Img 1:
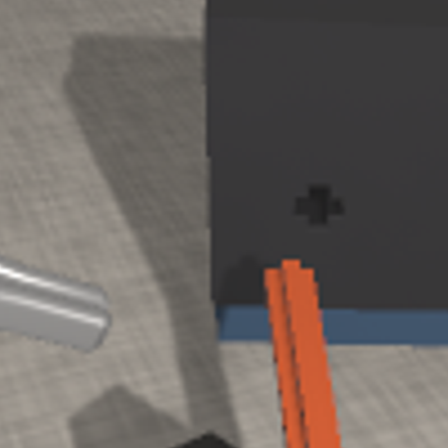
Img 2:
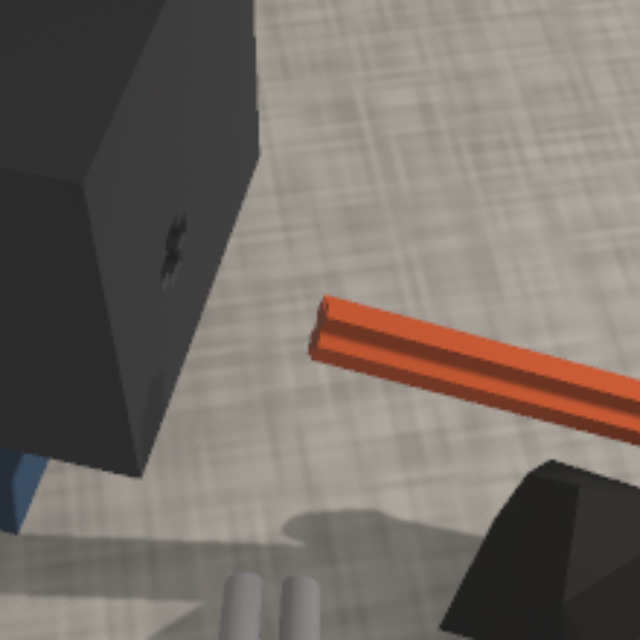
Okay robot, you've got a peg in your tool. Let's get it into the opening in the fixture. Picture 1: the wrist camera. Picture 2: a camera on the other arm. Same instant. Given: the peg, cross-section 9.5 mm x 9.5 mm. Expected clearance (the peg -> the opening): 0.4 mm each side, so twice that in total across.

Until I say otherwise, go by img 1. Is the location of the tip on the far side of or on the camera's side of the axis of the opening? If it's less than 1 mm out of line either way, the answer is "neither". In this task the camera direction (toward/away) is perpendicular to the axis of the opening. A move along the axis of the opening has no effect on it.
far side

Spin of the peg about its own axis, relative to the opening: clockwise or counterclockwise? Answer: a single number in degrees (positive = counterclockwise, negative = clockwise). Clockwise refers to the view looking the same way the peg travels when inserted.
-4.1

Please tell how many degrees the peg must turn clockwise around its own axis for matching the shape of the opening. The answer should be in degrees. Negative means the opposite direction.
-4.1

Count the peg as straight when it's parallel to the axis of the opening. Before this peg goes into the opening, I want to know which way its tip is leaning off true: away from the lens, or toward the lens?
Toward the lens

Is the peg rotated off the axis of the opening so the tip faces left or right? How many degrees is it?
7.1° left

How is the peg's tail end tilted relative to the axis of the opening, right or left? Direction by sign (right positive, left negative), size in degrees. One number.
7.1

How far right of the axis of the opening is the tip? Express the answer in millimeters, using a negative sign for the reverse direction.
-6.2

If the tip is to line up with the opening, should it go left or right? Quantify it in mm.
6.2 mm right

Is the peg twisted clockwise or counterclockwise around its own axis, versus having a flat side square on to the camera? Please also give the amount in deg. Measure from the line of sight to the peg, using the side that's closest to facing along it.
Unclear from this view: somewhere between 19.0° clockwise and 9.0° counterclockwise. A closer look or another angle would help.
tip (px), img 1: (288, 275)
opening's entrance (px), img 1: (318, 207)
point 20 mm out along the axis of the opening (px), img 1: (319, 257)
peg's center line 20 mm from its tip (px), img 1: (300, 355)
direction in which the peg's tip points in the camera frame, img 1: [-0.15, -0.80, 0.58]
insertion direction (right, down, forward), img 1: [-0.04, -0.61, 0.79]
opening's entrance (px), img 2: (174, 251)
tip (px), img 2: (318, 327)
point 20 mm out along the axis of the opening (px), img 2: (307, 279)
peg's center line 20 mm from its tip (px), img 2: (450, 362)
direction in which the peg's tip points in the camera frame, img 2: [-0.95, -0.25, -0.17]
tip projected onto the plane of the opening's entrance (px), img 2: (162, 294)
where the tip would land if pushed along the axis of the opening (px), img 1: (289, 216)
